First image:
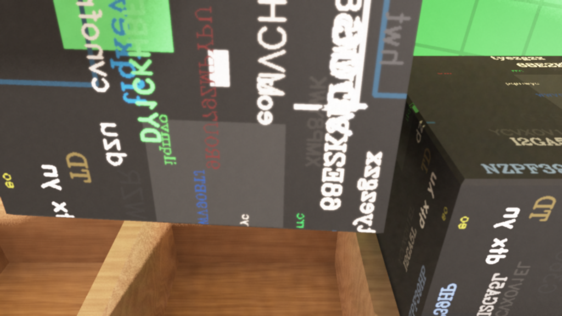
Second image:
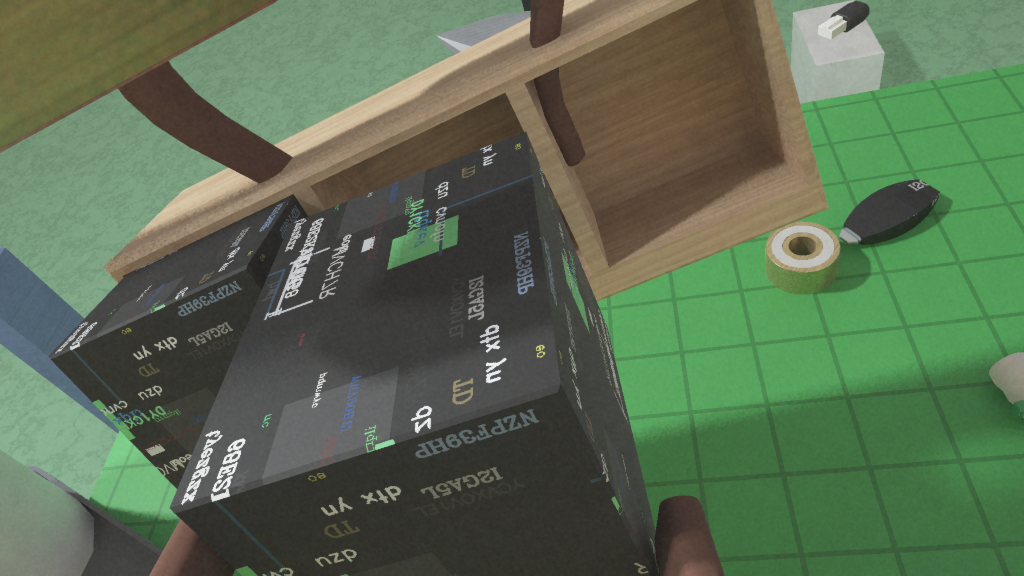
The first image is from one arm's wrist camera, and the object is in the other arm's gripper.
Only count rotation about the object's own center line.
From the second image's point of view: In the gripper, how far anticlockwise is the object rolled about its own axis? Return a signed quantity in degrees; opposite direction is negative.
23
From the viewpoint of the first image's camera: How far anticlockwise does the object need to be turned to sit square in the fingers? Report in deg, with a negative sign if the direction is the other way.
-23
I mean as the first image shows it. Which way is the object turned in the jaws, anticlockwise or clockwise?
Anticlockwise
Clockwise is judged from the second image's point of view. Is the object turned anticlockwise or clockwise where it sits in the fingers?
Anticlockwise
